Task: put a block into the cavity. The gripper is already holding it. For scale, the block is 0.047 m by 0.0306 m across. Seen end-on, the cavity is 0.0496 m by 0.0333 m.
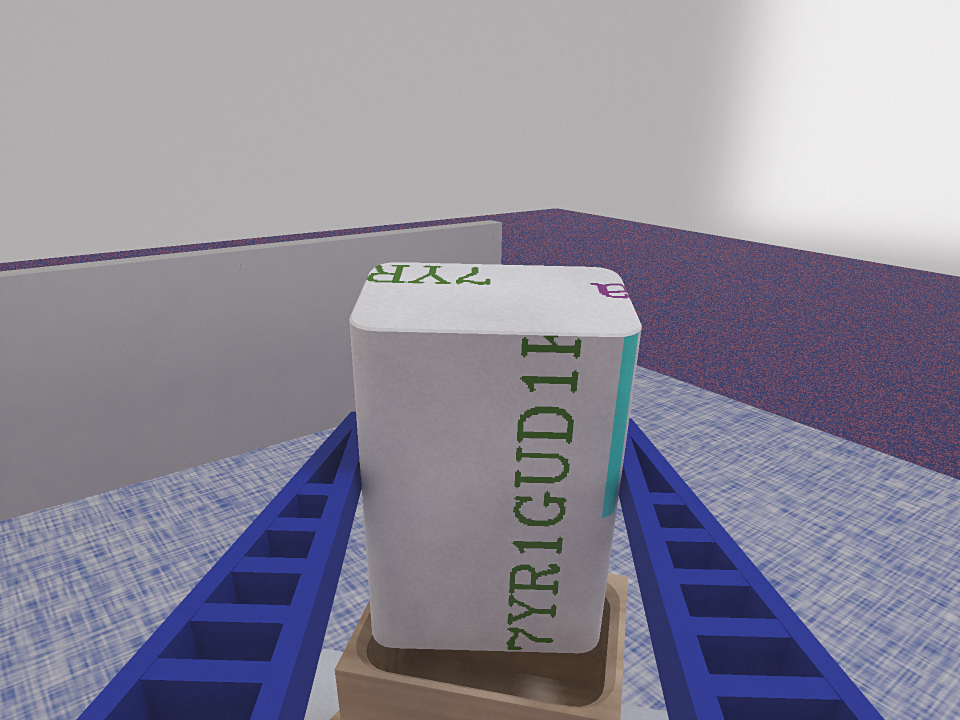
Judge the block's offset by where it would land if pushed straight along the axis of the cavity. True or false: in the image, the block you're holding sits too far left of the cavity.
True
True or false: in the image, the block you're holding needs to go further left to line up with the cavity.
False
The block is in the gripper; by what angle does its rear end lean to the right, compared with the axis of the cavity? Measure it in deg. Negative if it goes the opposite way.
1
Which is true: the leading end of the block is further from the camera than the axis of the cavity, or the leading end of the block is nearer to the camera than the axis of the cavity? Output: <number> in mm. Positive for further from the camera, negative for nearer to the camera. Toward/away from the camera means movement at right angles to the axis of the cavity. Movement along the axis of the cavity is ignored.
3.7
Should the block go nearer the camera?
Yes
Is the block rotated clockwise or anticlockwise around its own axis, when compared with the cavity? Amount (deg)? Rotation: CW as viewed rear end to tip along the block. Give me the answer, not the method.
12° anticlockwise
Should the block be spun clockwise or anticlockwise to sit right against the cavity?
clockwise
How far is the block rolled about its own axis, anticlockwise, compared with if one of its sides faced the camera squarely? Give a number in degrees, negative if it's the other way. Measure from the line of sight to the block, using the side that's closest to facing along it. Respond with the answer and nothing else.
1
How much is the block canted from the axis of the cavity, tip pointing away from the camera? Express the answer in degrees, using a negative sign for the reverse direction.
3
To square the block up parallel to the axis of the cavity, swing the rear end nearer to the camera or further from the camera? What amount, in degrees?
3° further
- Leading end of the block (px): (486, 594)
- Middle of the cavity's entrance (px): (492, 619)
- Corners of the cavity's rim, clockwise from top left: (407, 552), (612, 583), (603, 705), (356, 659)
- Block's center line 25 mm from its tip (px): (488, 504)
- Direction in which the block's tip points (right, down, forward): [-0.02, 0.89, 0.46]
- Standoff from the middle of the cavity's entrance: 3.5 mm
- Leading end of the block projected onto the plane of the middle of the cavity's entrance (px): (486, 606)
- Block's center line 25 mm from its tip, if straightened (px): (486, 501)
